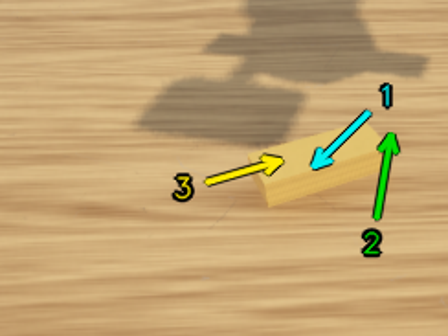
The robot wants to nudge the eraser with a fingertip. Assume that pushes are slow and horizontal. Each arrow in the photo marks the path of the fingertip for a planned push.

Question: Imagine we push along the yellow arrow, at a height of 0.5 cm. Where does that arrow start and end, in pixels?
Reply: From [207, 181] to [279, 161]

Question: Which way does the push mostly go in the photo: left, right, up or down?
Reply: right

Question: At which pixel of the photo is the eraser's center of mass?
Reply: [319, 161]

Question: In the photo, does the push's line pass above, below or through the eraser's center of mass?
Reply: Above it

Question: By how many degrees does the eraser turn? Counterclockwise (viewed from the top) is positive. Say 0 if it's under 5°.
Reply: -19
